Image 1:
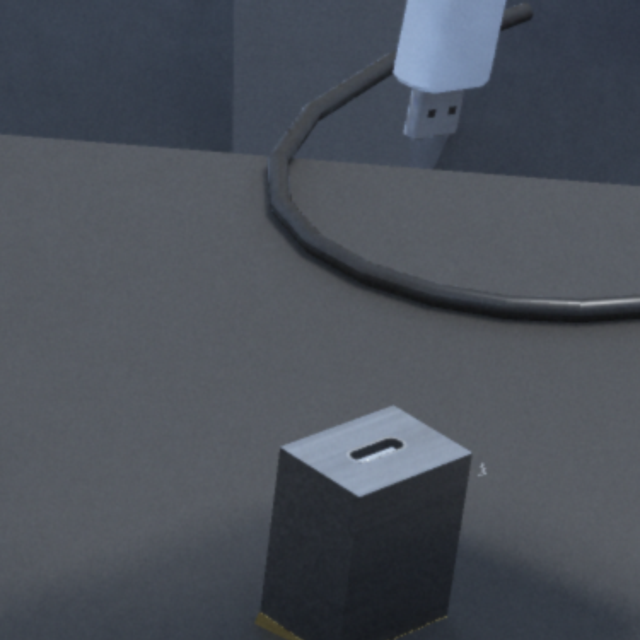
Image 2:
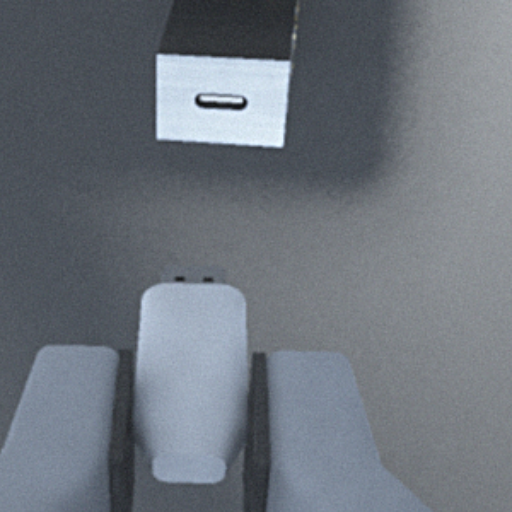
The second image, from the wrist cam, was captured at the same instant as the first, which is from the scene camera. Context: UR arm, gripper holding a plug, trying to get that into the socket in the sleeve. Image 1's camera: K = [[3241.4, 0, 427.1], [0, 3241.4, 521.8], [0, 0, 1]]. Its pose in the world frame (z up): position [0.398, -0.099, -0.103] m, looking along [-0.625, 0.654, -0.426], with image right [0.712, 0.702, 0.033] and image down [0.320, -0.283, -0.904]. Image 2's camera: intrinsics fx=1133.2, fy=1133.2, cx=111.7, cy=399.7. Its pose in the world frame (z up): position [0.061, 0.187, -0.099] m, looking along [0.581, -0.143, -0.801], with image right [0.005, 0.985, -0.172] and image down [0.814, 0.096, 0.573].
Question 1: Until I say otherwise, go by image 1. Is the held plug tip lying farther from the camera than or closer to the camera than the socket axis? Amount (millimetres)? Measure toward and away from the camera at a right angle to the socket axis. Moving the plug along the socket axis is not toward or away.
0 mm
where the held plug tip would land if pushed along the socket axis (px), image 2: (227, 104)
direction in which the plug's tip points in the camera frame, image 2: [0.07, -0.68, 0.73]
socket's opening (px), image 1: (376, 449)
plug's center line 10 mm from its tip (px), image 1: (445, 56)
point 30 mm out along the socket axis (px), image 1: (405, 242)
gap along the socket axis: 45 mm
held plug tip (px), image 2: (194, 272)
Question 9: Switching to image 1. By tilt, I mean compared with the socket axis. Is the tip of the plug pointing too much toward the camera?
Yes
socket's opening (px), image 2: (221, 101)
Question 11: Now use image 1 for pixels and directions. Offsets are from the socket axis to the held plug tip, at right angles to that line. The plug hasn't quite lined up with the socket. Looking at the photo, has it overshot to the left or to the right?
It has overshot to the right.
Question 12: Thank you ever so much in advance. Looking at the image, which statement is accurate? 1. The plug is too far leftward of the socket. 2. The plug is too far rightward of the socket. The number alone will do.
2
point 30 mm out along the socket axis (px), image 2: (199, 205)
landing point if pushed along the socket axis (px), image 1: (385, 449)
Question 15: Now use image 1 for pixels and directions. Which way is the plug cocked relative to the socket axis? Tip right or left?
left
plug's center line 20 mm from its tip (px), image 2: (191, 372)
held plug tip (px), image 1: (429, 133)
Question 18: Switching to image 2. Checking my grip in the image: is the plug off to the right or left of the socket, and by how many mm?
Right, 1 mm
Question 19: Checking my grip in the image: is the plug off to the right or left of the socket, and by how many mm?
Right, 1 mm
